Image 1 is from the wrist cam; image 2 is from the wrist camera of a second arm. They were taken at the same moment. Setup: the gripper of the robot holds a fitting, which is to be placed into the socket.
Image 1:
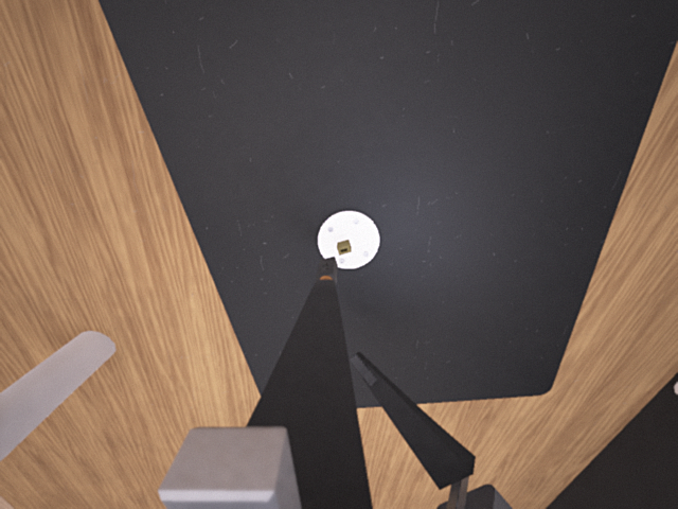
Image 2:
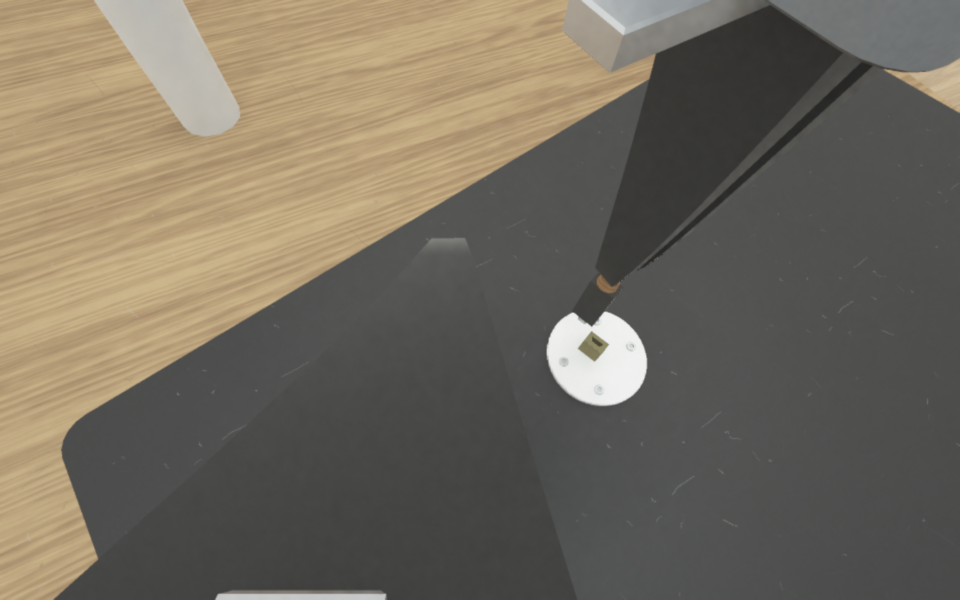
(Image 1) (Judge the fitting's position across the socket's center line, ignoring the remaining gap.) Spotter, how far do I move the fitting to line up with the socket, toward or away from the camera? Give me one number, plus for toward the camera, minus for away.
+4.0 mm
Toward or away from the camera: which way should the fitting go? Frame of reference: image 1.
Toward the camera
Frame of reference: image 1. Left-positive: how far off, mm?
12.3 mm
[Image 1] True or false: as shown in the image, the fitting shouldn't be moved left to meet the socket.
True
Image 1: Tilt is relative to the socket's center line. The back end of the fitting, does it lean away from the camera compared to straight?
No
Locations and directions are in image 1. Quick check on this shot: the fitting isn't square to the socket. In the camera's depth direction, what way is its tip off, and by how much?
Away from the camera, 2°
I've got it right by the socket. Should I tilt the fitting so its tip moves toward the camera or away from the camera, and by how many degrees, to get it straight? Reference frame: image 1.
Tip toward the camera, 2°
